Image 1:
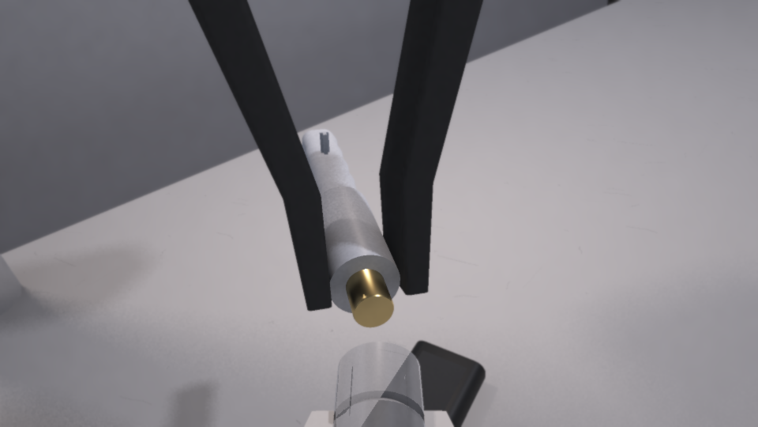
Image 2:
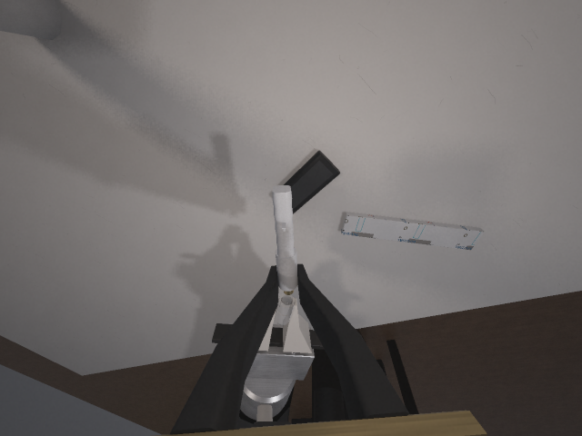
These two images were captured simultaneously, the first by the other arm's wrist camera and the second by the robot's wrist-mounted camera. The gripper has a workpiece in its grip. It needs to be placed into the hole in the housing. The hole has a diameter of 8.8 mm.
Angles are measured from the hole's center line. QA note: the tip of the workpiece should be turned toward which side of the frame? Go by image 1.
Left
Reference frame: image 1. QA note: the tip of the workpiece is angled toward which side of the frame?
Right
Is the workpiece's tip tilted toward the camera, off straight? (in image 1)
Yes.
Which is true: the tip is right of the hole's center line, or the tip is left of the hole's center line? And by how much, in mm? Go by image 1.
left, 0.9 mm
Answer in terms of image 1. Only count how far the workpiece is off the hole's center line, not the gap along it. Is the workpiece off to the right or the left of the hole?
It's off to the left.
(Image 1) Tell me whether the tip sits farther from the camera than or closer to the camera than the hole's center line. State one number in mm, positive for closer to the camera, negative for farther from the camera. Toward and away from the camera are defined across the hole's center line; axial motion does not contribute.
+1.3
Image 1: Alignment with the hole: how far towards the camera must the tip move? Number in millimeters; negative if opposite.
-1.3
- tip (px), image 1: (374, 312)
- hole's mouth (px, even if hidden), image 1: (379, 370)
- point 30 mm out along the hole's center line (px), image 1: (379, 257)
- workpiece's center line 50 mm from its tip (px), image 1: (333, 189)
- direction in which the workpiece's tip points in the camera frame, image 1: [0.23, 0.48, -0.84]
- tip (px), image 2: (288, 291)
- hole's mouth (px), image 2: (286, 300)
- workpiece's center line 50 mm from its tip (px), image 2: (284, 235)
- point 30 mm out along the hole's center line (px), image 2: (294, 273)
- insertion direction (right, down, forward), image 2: [-0.19, 0.85, 0.49]
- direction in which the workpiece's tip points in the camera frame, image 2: [0.04, 0.88, 0.48]
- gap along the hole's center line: 12.1 mm
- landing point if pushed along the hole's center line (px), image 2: (285, 301)
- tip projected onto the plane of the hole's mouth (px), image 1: (373, 365)
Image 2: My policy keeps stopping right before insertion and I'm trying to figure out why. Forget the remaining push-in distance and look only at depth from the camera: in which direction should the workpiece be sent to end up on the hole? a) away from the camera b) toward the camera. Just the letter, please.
a
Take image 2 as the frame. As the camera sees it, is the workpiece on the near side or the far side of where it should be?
the near side
